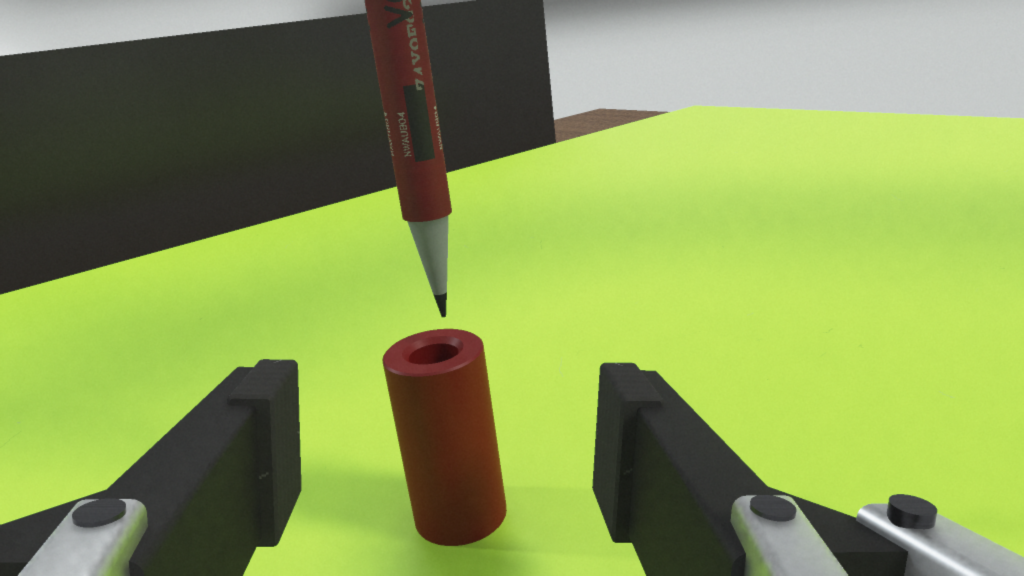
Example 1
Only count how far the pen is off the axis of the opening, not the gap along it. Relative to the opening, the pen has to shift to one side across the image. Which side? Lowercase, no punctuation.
left

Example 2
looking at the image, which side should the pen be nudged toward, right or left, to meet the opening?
left

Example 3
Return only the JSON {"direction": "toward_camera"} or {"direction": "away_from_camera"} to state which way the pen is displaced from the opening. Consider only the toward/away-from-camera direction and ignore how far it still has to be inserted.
{"direction": "away_from_camera"}
